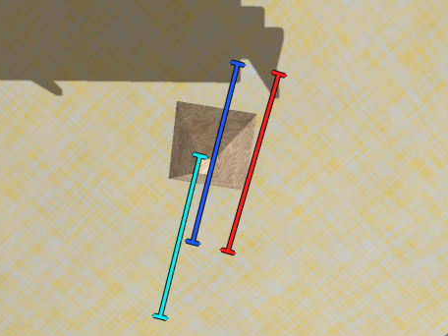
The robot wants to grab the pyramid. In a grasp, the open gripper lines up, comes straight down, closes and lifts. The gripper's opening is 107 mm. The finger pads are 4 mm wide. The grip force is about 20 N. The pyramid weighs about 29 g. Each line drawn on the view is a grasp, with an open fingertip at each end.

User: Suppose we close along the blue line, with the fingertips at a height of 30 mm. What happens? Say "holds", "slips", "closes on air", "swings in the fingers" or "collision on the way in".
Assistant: holds
